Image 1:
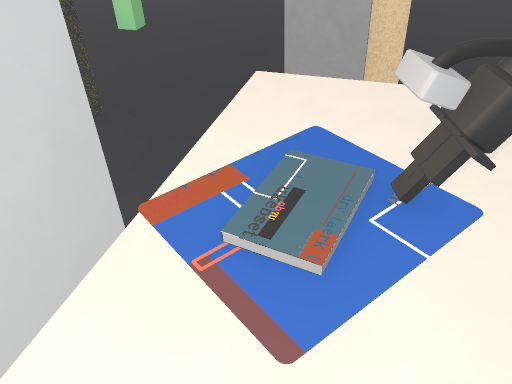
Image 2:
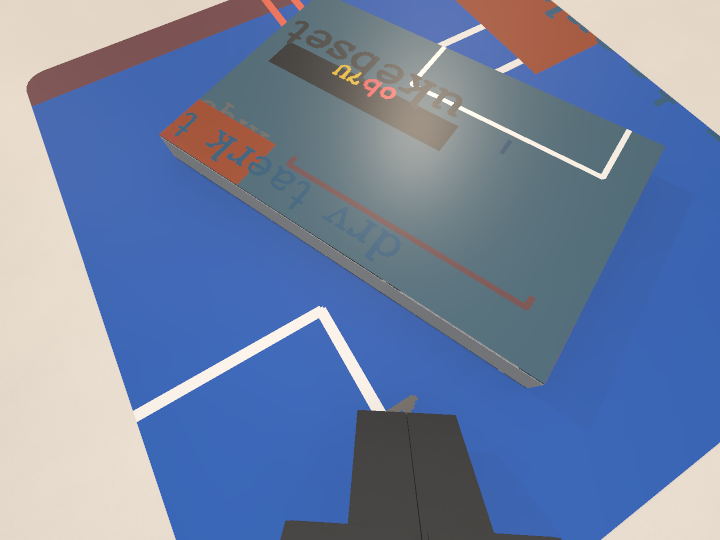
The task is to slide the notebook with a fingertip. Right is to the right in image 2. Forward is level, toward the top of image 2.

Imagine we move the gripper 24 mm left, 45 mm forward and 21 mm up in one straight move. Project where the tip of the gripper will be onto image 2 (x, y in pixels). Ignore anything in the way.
[313, 242]

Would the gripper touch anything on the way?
No

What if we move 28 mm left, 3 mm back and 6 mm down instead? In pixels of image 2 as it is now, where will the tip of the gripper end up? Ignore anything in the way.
[303, 439]
